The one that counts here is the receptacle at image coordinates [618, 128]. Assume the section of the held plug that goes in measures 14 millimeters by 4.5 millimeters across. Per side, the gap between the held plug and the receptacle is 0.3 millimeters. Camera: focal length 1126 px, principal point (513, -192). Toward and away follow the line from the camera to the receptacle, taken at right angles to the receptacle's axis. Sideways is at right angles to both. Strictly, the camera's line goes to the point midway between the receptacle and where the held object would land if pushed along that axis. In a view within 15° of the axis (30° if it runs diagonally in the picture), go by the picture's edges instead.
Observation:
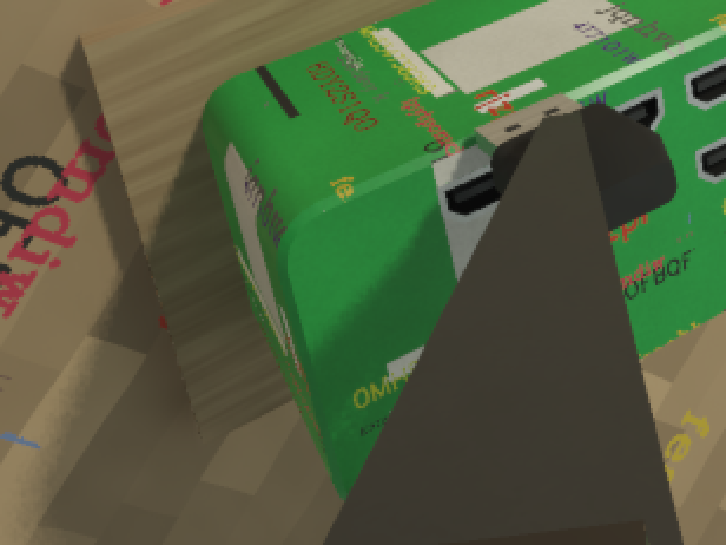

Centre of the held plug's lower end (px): (520, 124)
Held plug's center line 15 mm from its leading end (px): (575, 162)
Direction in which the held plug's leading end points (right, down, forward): [-0.47, -0.07, 0.88]
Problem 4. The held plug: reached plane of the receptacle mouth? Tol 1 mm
Yes
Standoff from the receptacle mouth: 0.5 mm
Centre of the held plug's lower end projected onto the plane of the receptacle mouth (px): (518, 123)
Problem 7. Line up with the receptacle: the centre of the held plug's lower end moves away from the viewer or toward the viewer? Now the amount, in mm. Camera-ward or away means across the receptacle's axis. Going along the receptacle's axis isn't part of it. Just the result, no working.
Away, 15.1 mm
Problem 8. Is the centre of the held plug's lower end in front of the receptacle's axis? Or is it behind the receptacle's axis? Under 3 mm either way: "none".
In front
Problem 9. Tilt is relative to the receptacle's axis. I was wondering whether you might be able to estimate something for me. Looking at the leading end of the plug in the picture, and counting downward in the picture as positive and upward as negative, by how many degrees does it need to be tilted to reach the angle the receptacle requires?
-4°
